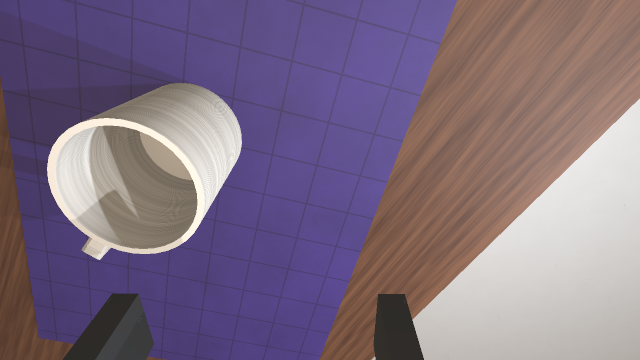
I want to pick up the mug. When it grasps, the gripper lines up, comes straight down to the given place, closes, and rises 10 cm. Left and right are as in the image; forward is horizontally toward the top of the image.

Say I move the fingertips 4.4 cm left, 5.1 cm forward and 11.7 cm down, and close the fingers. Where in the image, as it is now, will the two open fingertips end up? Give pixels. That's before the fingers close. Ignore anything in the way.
[147, 92] and [277, 92]

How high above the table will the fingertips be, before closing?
4.6 cm

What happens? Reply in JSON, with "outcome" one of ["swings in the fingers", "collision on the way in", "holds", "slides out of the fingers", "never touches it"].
{"outcome": "collision on the way in"}
